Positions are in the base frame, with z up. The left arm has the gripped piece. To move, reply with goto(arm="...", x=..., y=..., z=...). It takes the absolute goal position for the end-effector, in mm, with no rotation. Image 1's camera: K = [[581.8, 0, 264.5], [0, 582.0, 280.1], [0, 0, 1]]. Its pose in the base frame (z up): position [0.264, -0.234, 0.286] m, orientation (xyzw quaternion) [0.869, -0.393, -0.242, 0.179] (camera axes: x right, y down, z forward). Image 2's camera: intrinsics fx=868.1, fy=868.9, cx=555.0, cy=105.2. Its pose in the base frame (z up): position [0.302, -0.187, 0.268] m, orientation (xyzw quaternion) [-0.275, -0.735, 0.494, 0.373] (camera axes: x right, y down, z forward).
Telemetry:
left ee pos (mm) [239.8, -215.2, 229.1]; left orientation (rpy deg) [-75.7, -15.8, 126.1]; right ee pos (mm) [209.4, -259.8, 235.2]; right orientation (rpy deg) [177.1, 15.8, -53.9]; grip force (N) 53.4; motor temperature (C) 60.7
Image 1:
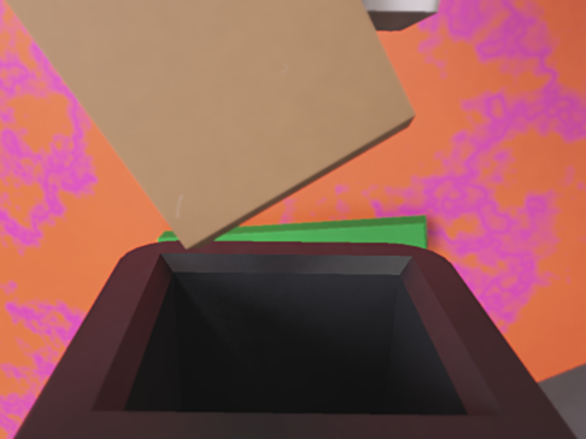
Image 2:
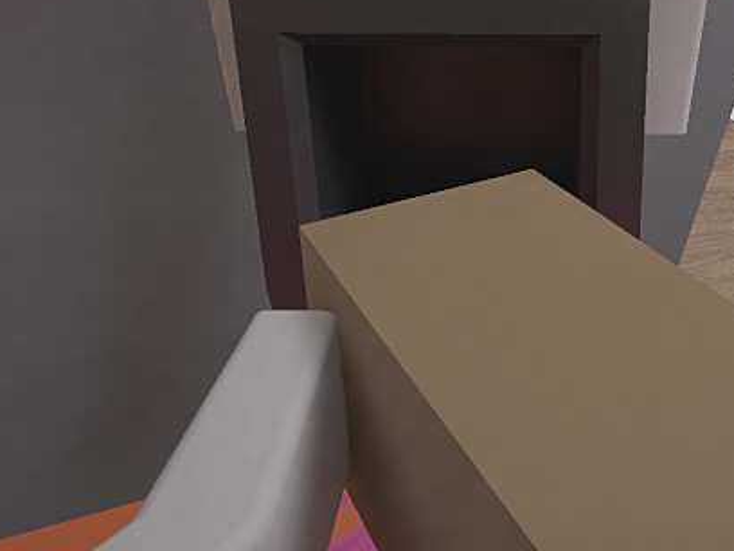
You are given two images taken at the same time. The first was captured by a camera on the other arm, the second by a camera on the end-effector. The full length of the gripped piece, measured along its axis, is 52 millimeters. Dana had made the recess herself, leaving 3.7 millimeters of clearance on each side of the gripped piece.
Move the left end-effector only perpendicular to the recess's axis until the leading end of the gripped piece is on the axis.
goto(arm="left", x=241.2, y=-216.0, z=234.5)
